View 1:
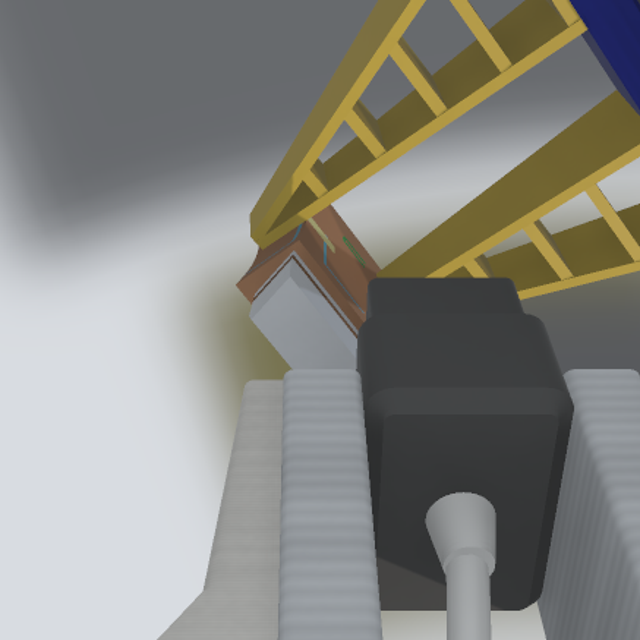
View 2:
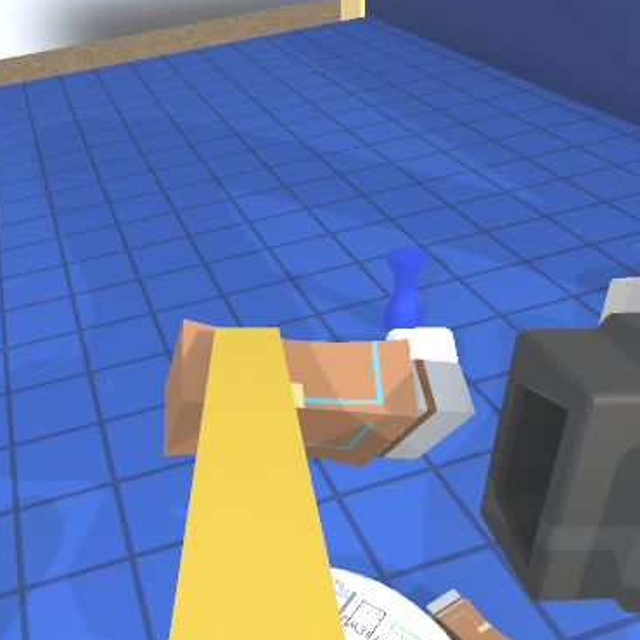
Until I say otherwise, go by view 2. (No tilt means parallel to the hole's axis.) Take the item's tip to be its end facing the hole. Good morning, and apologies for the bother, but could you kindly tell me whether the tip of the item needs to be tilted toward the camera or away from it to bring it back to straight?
Toward
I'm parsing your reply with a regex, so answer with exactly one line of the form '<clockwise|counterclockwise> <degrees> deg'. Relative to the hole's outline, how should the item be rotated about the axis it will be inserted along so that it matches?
counterclockwise 38 deg
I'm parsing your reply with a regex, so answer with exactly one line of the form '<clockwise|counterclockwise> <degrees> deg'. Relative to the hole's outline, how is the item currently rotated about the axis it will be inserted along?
clockwise 38 deg
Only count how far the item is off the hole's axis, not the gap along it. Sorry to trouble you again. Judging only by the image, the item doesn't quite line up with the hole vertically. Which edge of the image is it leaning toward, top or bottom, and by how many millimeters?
Top, 6.2 mm
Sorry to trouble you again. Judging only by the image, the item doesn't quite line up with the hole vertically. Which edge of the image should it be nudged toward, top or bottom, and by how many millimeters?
Bottom, 6.2 mm
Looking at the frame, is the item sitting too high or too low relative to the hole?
Too high
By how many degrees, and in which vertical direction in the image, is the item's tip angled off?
5° down
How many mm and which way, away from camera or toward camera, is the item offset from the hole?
12.9 mm away from the camera.
